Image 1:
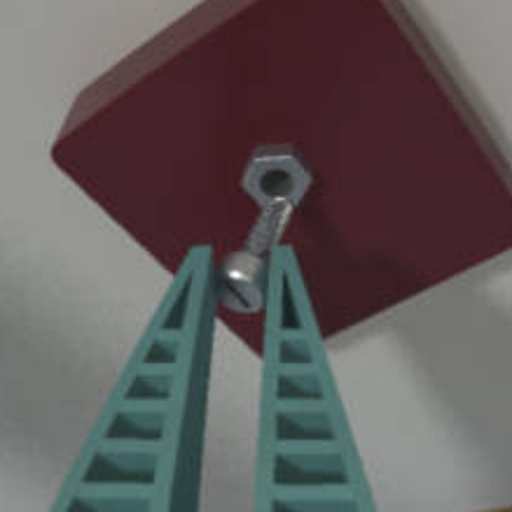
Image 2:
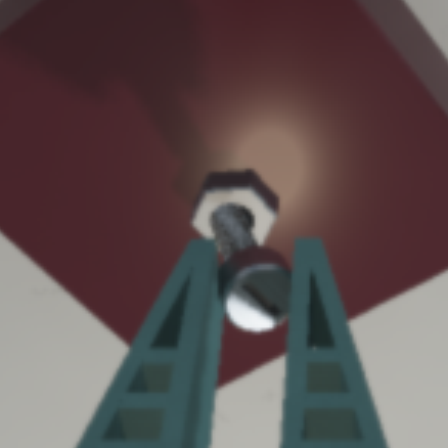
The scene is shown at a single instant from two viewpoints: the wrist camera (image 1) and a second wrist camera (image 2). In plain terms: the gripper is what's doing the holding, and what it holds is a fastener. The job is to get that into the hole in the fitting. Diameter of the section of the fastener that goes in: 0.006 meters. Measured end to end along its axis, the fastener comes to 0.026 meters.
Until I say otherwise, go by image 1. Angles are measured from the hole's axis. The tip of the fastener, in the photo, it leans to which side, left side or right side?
right
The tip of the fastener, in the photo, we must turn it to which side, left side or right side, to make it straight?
left
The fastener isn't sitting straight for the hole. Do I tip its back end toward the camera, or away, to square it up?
Toward
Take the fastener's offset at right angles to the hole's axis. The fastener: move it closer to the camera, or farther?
Closer
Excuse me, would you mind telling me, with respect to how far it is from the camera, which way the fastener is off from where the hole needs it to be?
Too far from the camera
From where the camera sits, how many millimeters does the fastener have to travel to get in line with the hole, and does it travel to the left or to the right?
1 mm, to the left
